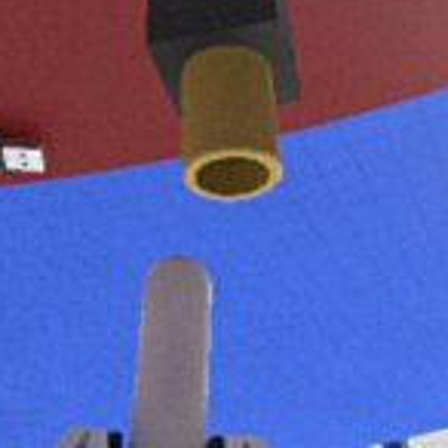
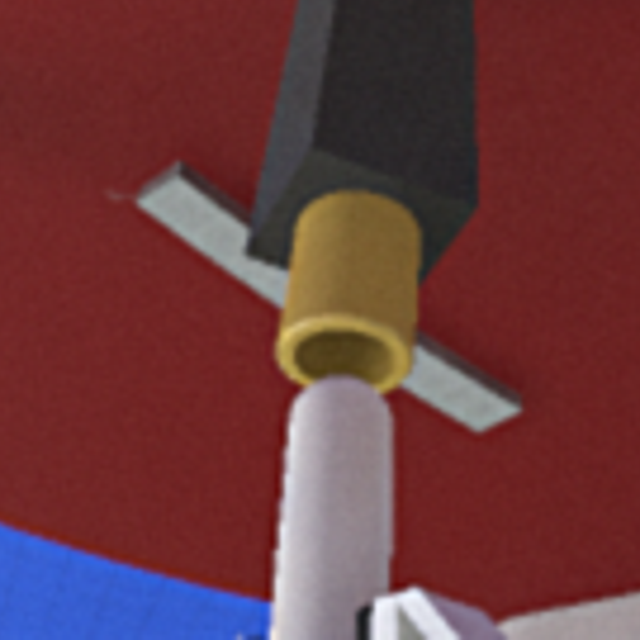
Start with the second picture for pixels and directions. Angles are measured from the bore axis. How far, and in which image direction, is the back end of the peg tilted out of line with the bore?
2° to the right
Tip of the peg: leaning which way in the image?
Left
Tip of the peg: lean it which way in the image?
Right
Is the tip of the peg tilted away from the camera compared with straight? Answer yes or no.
yes
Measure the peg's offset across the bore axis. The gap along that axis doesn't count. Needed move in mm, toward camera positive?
-8 mm
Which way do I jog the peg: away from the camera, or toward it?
away
